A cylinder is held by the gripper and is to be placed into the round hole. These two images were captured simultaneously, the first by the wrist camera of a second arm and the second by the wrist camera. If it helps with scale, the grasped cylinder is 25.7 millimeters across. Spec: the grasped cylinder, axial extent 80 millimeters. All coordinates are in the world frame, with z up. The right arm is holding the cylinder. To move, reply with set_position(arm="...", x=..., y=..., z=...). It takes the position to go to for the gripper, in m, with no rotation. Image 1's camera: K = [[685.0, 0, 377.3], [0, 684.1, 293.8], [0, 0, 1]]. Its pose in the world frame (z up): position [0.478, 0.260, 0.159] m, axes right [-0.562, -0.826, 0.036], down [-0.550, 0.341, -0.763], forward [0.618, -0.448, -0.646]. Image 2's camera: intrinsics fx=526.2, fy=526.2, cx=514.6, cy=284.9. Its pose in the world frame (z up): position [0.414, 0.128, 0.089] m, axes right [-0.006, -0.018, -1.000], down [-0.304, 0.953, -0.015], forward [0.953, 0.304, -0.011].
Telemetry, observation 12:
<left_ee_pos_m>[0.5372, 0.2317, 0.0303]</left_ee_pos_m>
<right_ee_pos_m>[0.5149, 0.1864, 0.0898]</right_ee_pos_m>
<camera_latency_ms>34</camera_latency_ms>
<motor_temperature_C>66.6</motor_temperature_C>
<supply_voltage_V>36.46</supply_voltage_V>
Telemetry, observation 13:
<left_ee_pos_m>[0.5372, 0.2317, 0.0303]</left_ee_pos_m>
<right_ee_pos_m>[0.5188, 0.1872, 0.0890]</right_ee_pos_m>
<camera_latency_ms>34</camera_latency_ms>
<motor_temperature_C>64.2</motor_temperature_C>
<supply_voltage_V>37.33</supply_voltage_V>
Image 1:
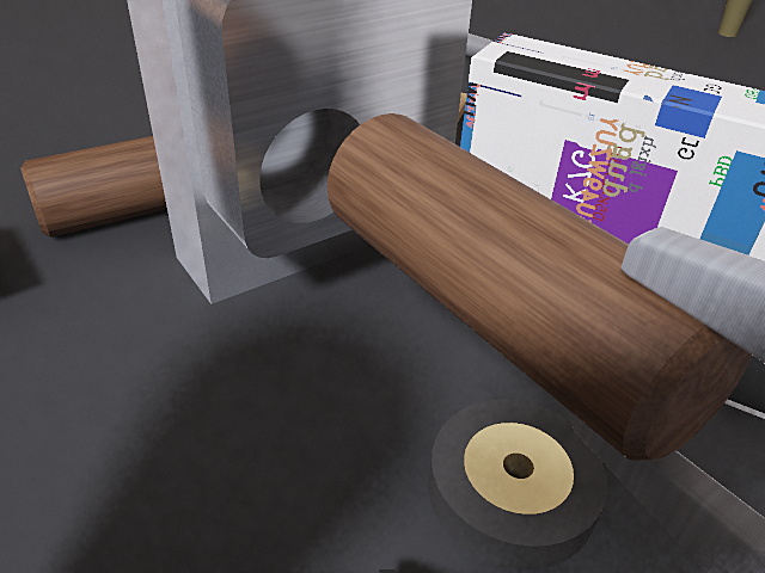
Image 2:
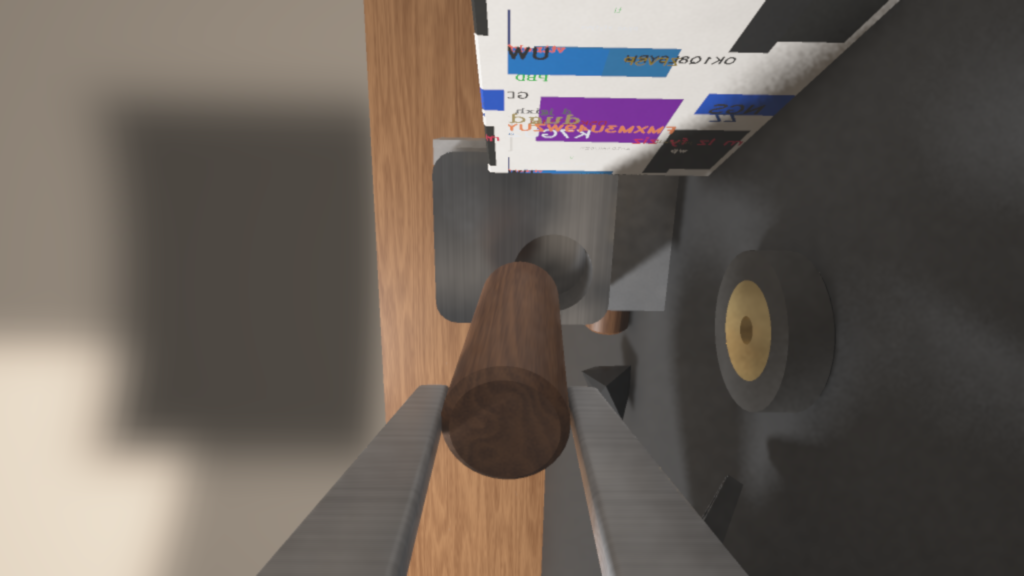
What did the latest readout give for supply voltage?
37.33 V

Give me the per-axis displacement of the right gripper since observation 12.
[0.0039, 0.0008, -0.0008]

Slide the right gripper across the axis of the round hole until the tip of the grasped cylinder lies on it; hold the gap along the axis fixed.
set_position(arm="right", x=0.5188, y=0.1866, z=0.0761)
